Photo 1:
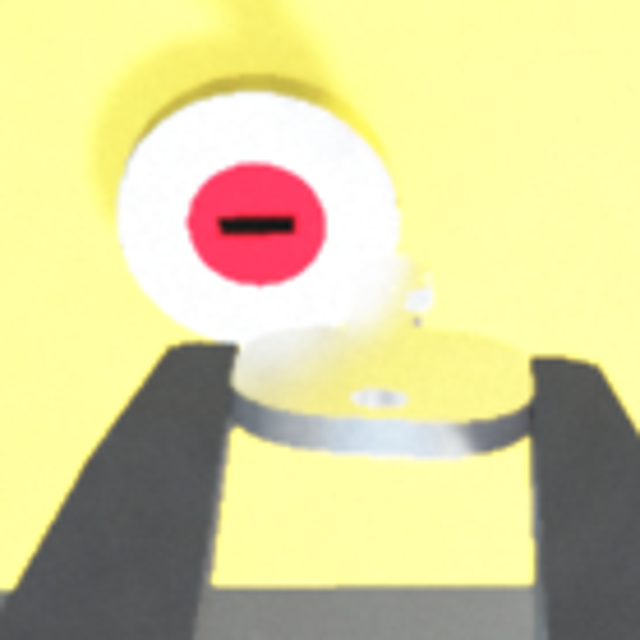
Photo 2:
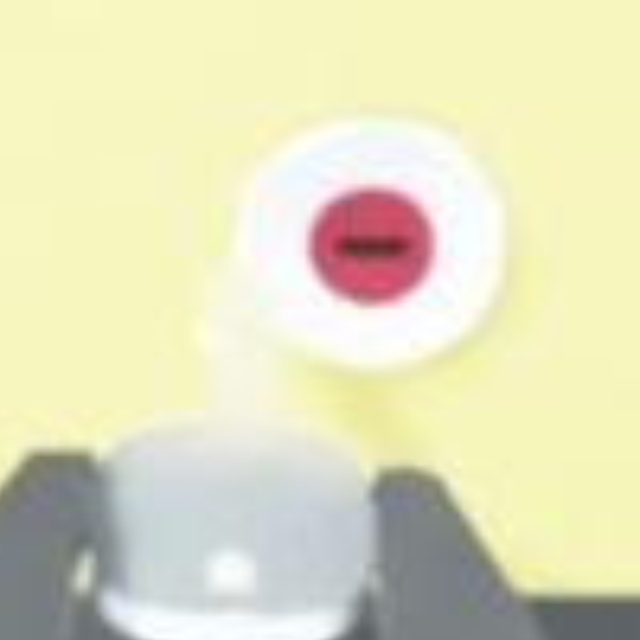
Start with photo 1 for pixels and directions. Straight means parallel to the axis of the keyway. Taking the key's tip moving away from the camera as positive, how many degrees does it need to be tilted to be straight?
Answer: -12°

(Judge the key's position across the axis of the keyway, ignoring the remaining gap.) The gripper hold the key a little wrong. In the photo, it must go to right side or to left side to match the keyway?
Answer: Left side

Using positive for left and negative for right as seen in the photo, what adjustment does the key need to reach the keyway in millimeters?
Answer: +12 mm

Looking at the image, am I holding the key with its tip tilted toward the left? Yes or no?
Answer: No
